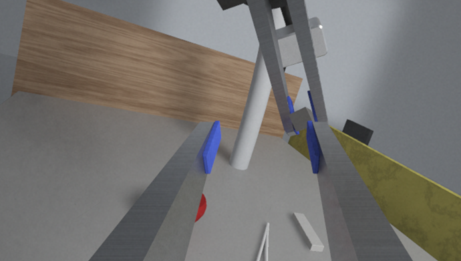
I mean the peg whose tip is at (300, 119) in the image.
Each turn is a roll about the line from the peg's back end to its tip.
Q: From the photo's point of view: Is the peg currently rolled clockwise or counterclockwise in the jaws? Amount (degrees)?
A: Counterclockwise, 10°
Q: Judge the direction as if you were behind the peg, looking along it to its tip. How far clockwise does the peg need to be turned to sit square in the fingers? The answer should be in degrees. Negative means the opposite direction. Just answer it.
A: -10
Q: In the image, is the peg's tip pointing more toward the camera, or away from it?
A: Toward
